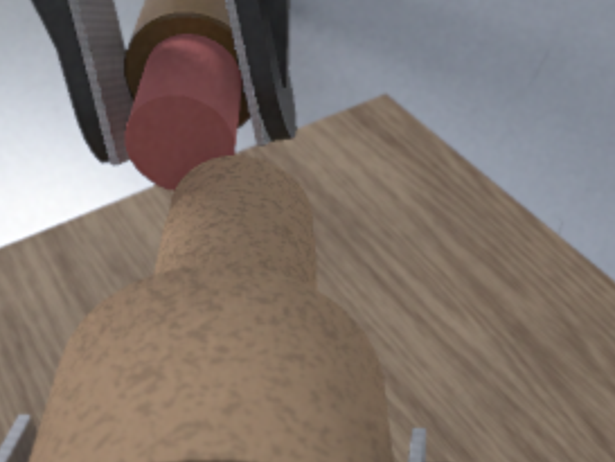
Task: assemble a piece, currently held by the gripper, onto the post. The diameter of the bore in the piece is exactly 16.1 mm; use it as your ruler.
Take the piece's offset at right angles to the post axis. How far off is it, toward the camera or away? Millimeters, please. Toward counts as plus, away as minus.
-9.5 mm
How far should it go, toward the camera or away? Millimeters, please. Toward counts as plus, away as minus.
+9.5 mm
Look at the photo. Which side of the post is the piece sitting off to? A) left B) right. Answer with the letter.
B
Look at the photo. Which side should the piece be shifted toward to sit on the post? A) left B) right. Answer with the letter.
A
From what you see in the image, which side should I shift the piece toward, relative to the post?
The left
